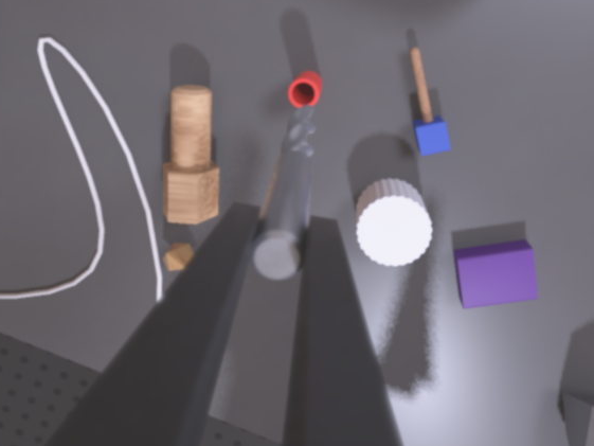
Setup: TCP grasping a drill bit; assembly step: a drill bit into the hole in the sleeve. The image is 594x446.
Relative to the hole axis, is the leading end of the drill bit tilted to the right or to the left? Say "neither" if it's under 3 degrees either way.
neither
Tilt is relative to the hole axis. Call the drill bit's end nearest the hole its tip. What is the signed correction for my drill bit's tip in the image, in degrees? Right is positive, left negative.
2.3°
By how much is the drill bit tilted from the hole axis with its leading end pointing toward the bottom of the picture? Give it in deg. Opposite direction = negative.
-2.6
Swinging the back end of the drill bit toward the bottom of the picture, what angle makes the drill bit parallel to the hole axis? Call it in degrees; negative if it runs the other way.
-2.6
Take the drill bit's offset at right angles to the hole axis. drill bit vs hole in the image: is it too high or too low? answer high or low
low
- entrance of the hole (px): [303, 93]
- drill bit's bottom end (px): [304, 114]
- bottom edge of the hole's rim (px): [303, 105]
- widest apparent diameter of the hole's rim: 24 px
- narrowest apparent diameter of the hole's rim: 23 px
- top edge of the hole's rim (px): [303, 82]
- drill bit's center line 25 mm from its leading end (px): [300, 131]
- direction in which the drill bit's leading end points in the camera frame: [-0.03, -0.23, 0.97]
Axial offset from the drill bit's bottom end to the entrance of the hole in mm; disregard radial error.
Unclear when looking along the axis: about 12 to 36 mm. A side view would help.
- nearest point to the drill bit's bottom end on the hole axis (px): [297, 104]
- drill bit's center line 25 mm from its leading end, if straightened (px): [297, 128]
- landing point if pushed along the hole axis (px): [309, 102]
